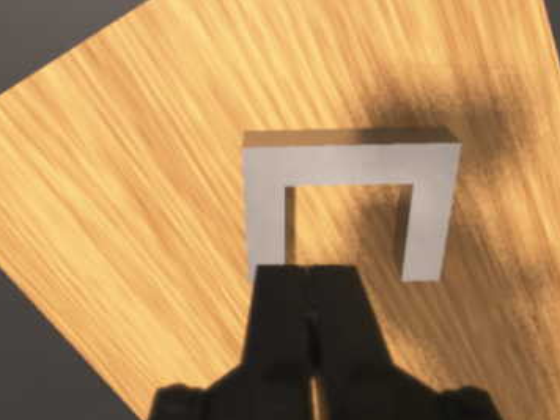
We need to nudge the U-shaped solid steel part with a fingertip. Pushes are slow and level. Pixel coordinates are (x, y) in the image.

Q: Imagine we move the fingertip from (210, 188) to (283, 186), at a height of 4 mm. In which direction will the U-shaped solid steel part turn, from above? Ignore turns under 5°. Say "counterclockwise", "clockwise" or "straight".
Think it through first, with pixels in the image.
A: In the image, it goes mostly right.
The center of mass is at (344, 193). Projected to the push's height, it's at (342, 186).
The push's line passes through the center of mass.
Pushing right, through the center of mass, slides it with almost no turn.
Answer: straight
